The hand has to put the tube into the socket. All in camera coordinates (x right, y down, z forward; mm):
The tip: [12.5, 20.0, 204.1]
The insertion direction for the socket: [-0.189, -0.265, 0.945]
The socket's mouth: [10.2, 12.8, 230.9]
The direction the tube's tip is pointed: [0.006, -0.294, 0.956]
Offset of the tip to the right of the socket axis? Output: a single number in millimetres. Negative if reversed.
-3.0

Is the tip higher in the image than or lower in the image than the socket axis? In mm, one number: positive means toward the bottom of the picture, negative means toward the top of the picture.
-0.3

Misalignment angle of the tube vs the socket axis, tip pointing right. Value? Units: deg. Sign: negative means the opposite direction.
11

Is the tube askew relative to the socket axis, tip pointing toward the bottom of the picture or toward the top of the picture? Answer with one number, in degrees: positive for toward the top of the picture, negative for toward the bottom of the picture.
1
